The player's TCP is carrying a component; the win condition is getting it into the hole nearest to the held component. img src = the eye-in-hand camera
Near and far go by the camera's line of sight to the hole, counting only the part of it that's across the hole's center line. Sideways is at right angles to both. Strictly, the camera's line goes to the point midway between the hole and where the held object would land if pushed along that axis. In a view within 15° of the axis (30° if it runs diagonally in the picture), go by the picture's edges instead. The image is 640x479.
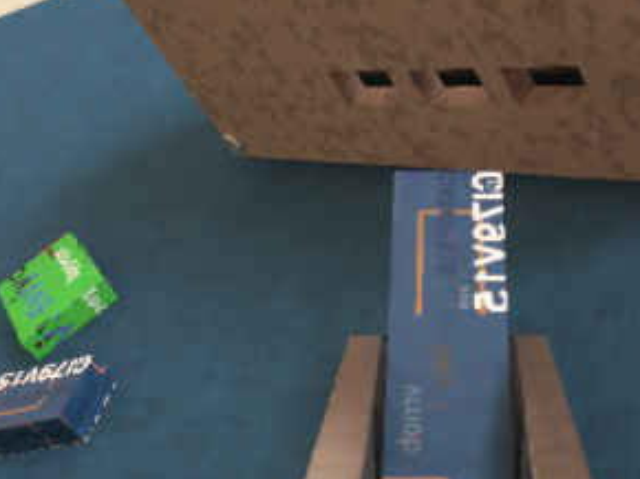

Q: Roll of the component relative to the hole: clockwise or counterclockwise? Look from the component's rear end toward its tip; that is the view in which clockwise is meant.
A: clockwise
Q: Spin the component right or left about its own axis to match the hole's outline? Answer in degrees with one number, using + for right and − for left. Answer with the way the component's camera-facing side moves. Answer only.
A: -29
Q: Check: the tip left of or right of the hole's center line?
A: left
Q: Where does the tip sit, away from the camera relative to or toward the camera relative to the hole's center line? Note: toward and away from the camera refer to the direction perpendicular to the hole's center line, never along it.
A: toward
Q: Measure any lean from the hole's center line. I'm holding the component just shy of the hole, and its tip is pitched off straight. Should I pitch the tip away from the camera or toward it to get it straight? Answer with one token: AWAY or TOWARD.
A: TOWARD
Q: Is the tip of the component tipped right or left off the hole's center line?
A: left
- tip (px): (448, 189)
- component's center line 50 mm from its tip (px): (448, 431)
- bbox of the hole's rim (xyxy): [499, 66, 596, 107]
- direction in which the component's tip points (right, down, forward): [0.00, -0.81, 0.59]
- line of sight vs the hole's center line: 52 degrees
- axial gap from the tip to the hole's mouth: 33.1 mm
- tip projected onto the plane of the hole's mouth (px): (540, 72)
